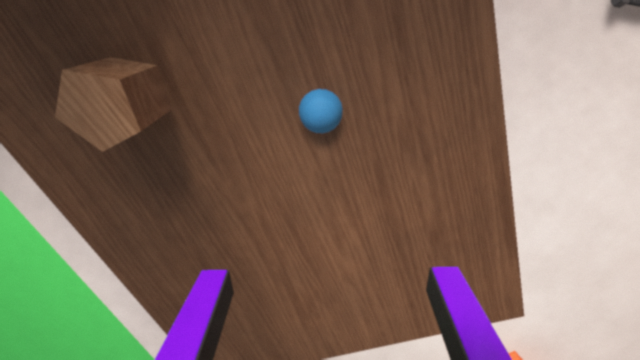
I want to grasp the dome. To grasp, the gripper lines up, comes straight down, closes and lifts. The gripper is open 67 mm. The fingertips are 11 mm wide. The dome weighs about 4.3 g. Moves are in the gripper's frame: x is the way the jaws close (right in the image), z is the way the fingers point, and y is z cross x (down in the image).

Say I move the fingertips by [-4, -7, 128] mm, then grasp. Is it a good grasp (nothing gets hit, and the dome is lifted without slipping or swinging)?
No.
